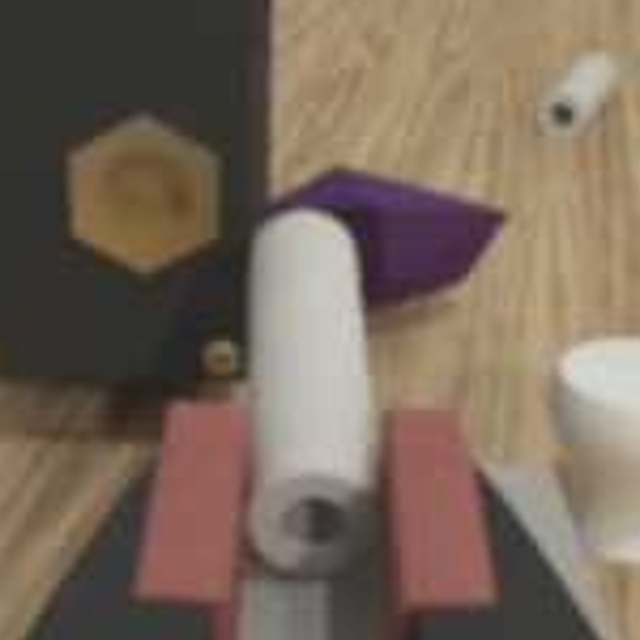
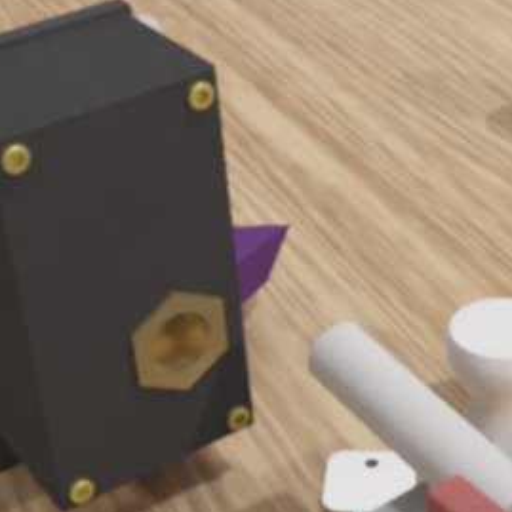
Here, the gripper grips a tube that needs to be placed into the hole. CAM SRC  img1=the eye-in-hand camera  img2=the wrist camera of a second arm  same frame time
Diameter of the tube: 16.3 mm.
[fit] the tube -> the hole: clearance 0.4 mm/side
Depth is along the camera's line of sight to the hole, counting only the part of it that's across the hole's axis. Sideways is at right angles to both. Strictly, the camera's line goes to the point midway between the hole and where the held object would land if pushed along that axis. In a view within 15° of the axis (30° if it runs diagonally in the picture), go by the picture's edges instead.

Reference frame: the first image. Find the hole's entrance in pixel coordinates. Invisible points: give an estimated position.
(143, 196)
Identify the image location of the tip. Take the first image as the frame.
(303, 258)
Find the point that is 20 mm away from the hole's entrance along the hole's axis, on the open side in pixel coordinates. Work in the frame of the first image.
(129, 236)
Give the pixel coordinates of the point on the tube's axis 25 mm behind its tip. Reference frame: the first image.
(306, 342)
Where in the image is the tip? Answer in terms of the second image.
(334, 350)
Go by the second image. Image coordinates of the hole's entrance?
(181, 342)
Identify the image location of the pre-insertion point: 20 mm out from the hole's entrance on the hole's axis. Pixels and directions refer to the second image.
(222, 380)
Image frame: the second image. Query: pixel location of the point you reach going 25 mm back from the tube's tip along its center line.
(399, 409)
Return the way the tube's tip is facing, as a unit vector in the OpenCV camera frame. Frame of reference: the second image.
[-0.57, -0.50, 0.65]
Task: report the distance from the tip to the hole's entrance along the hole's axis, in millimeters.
26.3
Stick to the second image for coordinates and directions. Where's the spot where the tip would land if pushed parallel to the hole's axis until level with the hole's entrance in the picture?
(275, 304)
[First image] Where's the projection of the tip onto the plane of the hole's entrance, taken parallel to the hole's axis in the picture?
(304, 202)
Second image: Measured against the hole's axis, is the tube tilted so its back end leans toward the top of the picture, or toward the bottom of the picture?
down
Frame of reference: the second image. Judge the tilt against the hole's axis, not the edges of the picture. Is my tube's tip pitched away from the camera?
No.
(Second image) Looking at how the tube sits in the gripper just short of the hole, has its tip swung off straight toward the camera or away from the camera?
Its tip has swung 7° toward the camera.
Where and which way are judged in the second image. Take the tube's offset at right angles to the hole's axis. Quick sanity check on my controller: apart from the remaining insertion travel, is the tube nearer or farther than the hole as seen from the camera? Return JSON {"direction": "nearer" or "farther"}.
{"direction": "farther"}
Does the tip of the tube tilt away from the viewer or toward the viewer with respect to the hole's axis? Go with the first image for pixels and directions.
toward
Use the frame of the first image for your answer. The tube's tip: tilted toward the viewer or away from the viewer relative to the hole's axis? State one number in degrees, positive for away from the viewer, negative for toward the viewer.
-7
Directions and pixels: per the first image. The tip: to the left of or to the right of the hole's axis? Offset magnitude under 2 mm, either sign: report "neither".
right
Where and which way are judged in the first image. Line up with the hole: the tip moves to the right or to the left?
left
